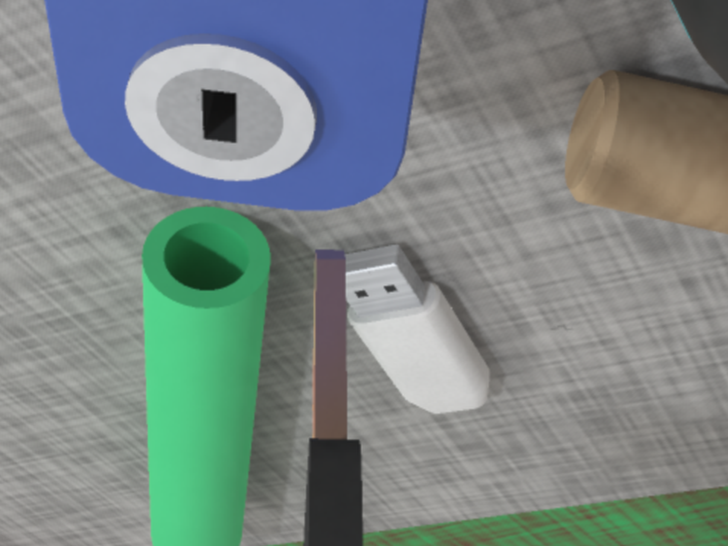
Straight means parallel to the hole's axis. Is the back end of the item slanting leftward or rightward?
It slants rightward.
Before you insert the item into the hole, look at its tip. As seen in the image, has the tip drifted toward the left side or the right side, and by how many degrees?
The left side, 6 degrees
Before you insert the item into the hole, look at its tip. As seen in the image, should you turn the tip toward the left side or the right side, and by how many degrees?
The right side, 6 degrees
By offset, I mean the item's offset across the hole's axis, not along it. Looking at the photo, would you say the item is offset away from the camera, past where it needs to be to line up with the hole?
Yes
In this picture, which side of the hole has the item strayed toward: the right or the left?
It has strayed toward the right.
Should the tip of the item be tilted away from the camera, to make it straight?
No
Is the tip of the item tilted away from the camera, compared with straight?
Yes
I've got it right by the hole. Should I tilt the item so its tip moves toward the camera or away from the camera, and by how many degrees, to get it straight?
Tip toward the camera, 4°
